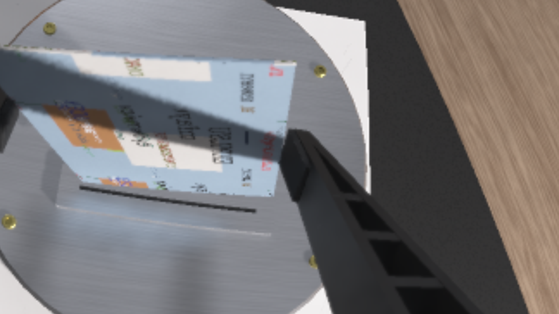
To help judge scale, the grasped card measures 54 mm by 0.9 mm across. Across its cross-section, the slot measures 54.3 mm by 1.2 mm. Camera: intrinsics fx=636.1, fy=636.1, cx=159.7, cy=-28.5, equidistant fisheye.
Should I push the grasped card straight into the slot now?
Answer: Not yet. Tilt the grasped card's back end 14° right, pivoting on its bottom. Then guide it straight in.
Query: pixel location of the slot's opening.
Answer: [168, 200]
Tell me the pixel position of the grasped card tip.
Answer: [176, 189]
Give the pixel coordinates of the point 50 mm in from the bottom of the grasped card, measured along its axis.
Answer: [152, 130]
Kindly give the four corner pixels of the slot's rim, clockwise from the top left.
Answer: [83, 185], [252, 208], [252, 212], [82, 189]
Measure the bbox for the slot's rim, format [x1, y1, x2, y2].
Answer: [82, 185, 252, 212]
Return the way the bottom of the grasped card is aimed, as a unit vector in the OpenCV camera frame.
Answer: [0.12, 0.55, 0.82]
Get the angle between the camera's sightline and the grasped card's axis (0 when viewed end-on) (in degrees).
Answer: 15°
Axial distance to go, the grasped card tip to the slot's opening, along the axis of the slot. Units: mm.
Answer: Can't tell exactly from nearly end-on: roughly 8 to 28 mm. A side view would help.
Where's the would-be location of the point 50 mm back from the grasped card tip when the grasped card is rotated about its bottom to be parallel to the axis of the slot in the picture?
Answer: [212, 134]
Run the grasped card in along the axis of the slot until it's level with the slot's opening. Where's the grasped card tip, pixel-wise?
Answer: [168, 200]
